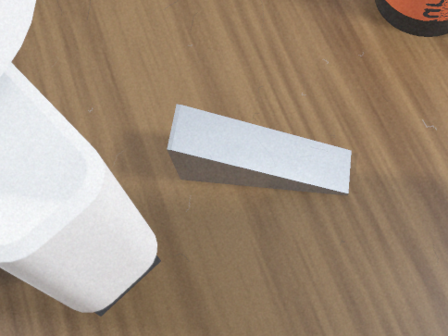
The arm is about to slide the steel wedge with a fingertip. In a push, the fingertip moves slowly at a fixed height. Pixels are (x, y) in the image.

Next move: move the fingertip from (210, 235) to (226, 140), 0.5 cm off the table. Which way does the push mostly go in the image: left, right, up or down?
up

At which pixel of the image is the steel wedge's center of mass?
(241, 153)

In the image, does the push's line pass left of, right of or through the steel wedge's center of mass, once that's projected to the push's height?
Left of it

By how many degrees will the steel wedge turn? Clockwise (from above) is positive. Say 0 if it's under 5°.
39
